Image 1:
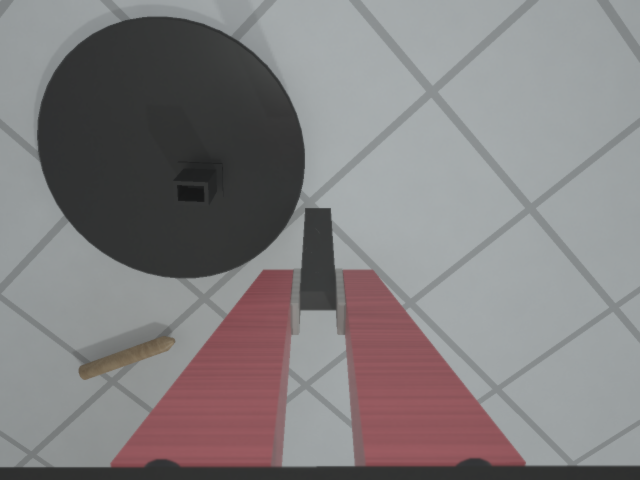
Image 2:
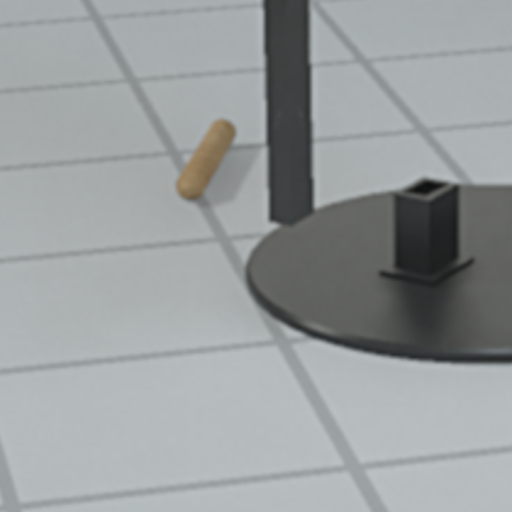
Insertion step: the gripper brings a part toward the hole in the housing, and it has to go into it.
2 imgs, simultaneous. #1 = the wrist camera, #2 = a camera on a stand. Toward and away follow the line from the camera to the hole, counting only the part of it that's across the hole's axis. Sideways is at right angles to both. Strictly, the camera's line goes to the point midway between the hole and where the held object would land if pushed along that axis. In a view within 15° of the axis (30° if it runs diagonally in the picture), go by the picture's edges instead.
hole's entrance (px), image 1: [190, 193]
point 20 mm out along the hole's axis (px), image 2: [425, 86]
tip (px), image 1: [318, 215]
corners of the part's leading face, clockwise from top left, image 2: [268, 222], [291, 208], [314, 213], [291, 226]
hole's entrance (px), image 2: [426, 187]
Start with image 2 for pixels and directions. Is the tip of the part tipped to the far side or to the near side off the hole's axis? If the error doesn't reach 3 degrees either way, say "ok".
ok
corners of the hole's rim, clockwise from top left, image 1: [177, 185], [204, 186], [204, 202], [177, 200]
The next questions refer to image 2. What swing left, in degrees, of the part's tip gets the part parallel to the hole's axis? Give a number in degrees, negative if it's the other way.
0
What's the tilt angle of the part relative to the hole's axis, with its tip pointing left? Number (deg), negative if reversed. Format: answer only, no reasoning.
0
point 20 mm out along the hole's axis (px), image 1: [175, 215]
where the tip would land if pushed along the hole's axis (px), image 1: [318, 209]
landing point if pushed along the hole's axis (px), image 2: [292, 249]
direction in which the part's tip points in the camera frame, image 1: [0.00, -0.38, 0.92]
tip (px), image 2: [291, 217]
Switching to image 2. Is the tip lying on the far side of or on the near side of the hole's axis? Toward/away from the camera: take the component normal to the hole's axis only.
near side
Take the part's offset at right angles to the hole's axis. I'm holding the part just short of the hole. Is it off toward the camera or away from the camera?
It's off toward the camera.
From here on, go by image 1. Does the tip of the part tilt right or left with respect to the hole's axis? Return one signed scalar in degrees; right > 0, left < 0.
0
